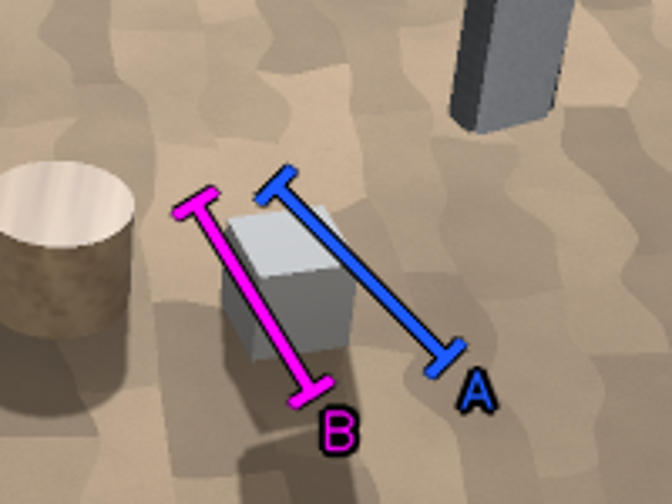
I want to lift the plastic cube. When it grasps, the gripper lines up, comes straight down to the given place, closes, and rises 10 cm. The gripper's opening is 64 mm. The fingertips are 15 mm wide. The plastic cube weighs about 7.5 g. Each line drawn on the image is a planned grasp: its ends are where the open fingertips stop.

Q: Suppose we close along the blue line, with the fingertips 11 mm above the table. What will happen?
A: It's held firmly, and lifts cleanly.
